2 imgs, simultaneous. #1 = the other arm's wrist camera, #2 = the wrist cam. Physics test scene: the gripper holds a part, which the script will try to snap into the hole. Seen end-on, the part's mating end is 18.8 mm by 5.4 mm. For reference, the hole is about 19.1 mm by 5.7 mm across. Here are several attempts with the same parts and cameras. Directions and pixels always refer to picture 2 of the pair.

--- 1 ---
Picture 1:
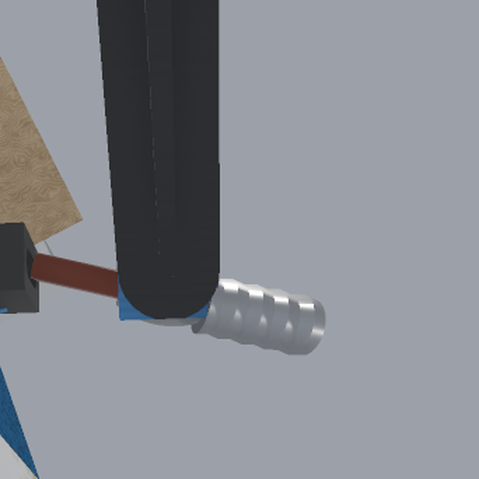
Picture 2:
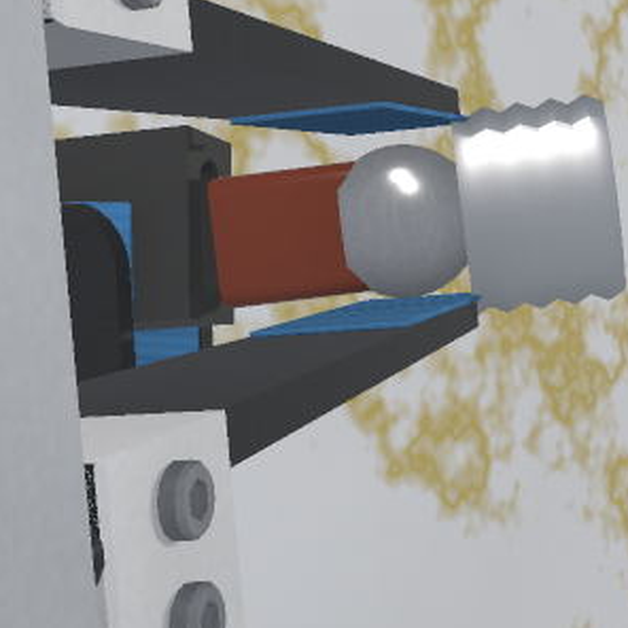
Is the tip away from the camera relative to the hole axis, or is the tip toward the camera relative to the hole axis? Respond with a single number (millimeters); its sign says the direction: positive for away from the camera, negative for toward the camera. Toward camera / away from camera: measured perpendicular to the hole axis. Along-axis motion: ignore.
-0.5
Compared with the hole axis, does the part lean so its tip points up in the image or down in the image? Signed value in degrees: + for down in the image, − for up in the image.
2.0
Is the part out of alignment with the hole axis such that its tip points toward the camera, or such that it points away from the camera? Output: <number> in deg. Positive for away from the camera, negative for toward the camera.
-14.8
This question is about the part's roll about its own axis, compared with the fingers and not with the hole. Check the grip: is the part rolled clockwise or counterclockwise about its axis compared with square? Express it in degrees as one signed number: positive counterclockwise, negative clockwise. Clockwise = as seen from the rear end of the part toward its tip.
-0.3
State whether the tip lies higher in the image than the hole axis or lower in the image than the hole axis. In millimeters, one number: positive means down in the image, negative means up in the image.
2.5
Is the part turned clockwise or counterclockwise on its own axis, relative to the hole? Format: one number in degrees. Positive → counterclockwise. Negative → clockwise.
9.5
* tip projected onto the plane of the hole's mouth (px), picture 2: [211, 244]
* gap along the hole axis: 1.0 mm

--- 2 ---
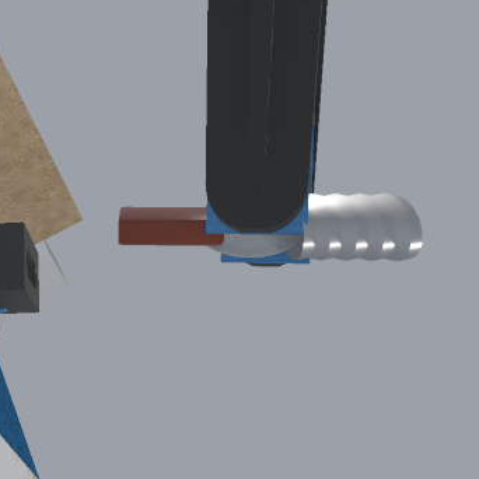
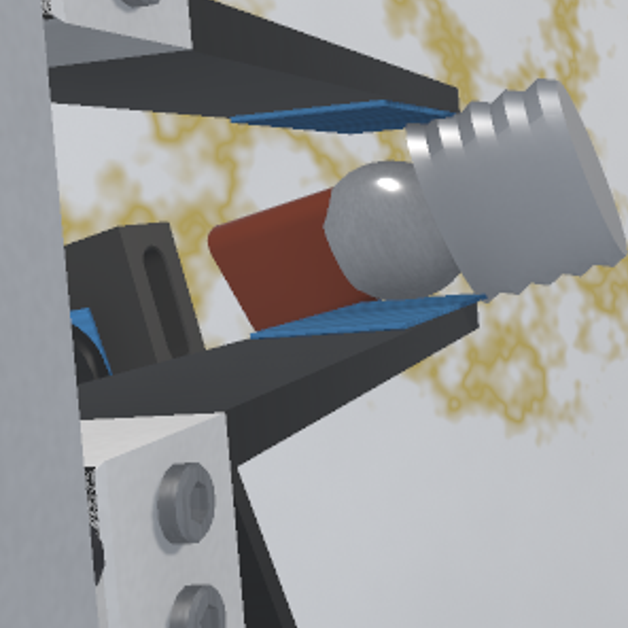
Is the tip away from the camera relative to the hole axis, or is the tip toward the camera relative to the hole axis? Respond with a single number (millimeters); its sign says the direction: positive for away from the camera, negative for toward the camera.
-8.8
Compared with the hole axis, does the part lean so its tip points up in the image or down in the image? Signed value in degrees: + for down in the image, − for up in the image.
-0.6
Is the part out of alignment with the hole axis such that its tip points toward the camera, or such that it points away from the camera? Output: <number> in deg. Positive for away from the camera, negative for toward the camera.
-3.1
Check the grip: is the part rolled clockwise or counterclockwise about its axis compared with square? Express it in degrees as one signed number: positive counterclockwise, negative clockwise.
26.9
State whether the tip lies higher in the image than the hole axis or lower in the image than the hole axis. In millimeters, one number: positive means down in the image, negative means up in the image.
0.2
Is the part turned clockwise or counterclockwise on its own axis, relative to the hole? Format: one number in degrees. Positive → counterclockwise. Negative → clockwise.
26.9
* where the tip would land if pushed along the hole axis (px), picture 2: [135, 315]
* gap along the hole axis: 18.9 mm

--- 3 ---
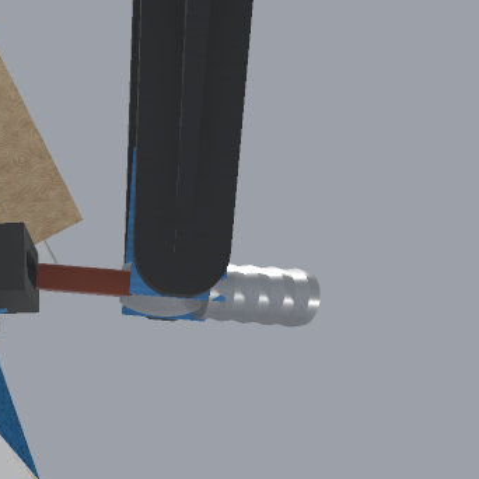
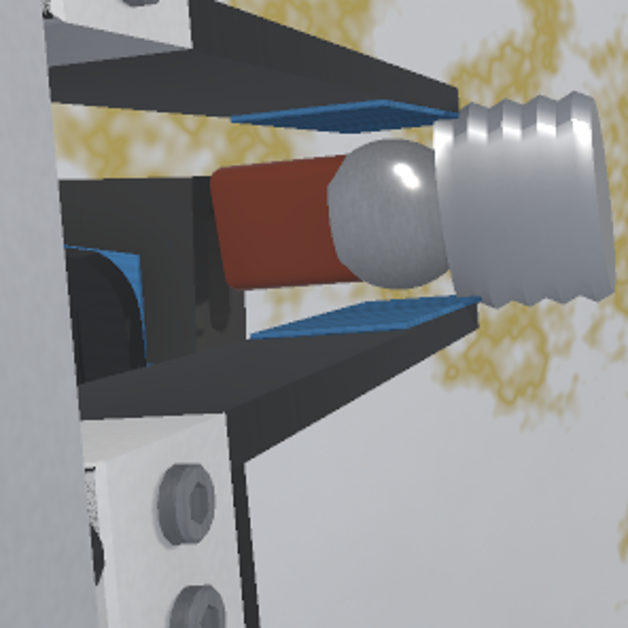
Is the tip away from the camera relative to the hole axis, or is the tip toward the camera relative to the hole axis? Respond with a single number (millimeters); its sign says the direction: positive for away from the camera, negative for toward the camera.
0.0
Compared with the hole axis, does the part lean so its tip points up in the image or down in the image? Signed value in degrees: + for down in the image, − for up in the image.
4.4
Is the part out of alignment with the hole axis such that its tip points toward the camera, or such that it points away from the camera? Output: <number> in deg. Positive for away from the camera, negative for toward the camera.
-6.0
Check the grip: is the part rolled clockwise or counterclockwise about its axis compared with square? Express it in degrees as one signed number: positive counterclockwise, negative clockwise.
9.3
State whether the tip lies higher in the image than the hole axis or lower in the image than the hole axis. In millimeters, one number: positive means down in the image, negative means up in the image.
-5.6
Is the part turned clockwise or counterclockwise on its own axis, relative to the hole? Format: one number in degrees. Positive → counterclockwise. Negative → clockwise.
9.3
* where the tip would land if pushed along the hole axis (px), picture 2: [220, 229]
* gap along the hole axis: 0.8 mm

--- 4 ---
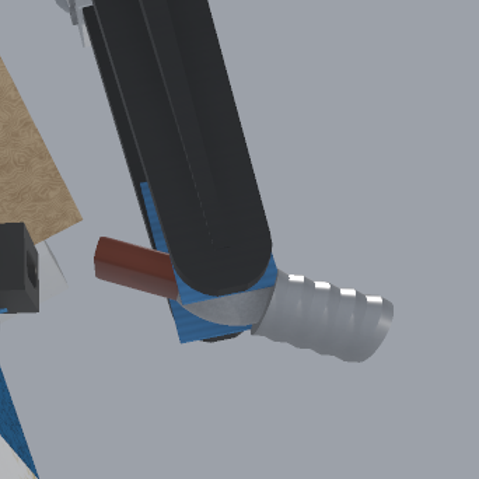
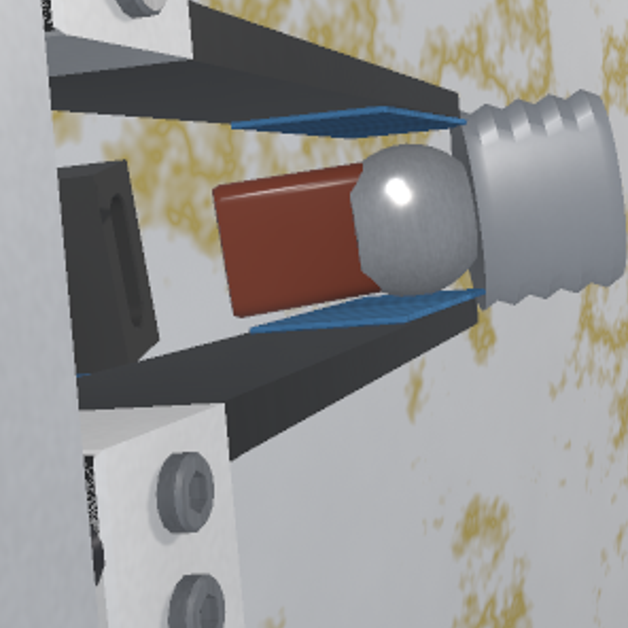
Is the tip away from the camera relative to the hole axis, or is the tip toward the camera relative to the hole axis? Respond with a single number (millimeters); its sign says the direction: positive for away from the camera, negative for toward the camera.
-2.1
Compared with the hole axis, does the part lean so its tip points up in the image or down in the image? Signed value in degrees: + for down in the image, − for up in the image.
3.1
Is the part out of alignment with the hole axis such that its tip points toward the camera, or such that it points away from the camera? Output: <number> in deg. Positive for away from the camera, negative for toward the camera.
-18.0
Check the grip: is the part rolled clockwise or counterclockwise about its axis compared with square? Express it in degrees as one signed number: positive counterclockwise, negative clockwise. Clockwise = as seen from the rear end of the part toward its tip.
6.1
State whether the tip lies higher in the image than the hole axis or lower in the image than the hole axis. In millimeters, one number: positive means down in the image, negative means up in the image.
0.4
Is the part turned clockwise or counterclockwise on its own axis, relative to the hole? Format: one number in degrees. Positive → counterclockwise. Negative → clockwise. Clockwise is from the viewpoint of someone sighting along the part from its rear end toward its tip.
-3.5
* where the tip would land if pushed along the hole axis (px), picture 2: [123, 265]
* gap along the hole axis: 14.1 mm
